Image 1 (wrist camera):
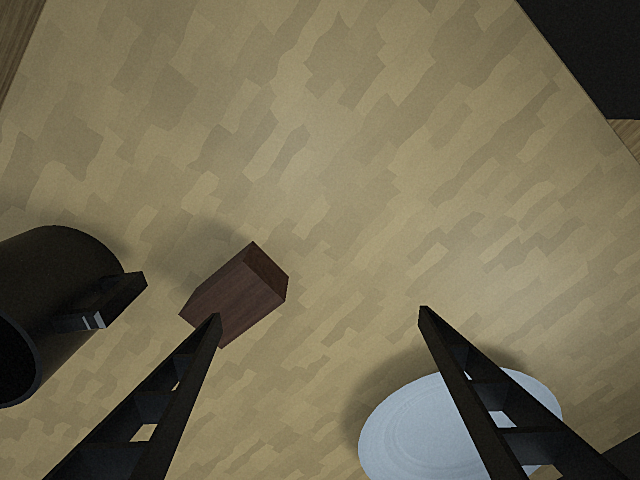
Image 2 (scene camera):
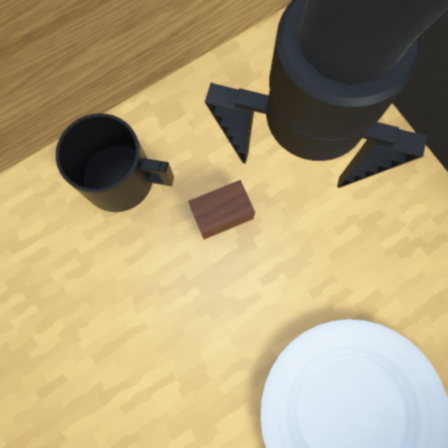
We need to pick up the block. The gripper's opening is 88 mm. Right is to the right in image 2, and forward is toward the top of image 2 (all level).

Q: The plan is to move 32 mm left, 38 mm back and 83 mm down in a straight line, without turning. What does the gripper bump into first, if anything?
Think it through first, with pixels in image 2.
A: Path of the gripper's tip: [292, 170] to [253, 227]
Height above the table: 98 mm to 15 mm
After 74 mm, a finger hits the block at [223, 201].
Answer: The block
